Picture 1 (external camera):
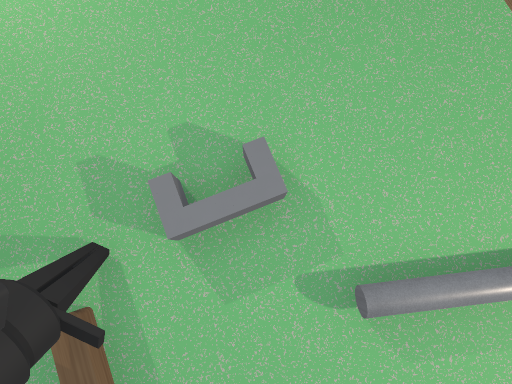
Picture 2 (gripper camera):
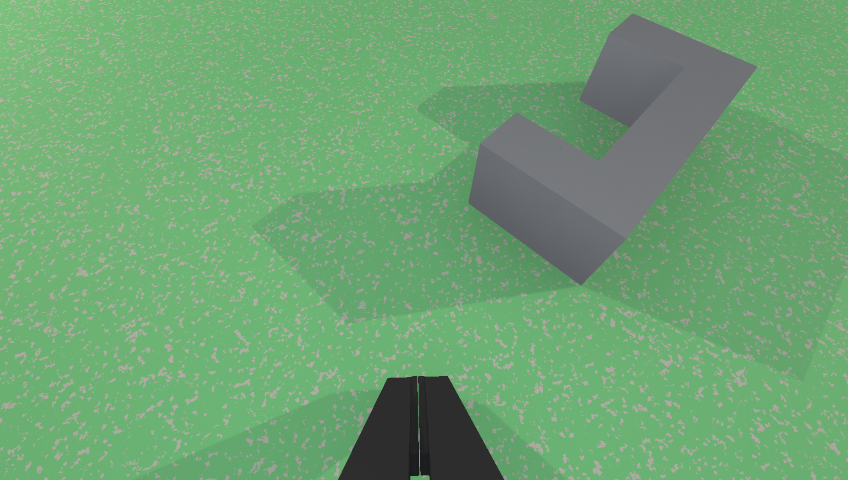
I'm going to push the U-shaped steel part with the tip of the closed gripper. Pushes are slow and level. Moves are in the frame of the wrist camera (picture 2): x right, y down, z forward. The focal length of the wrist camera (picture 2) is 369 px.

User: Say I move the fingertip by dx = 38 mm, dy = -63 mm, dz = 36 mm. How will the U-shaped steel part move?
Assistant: It slides, and turns clockwise by about 10° (seen from above).

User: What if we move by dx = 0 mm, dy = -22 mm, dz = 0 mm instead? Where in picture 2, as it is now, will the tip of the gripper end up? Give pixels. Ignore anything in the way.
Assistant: (417, 310)
